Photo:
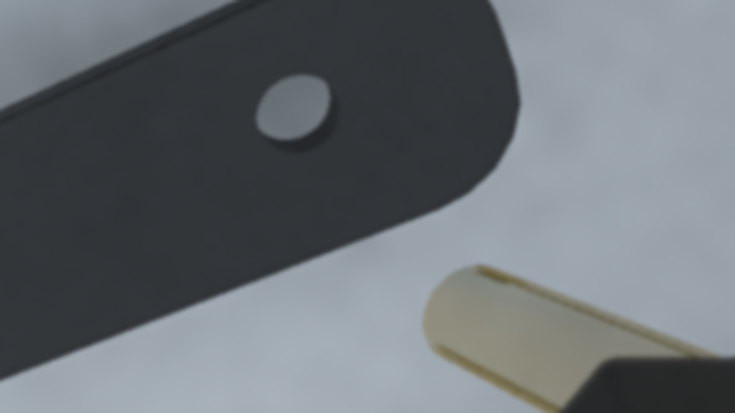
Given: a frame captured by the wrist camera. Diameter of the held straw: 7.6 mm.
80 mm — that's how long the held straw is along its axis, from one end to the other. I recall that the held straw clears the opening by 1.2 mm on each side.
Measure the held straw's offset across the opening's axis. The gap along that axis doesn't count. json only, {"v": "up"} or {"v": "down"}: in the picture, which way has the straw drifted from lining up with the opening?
{"v": "up"}

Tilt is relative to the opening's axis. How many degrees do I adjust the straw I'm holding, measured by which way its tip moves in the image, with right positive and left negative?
15°

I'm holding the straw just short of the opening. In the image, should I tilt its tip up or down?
Up

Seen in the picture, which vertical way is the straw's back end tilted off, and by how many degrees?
Up, 7°

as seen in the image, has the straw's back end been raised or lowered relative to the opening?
it's been raised.
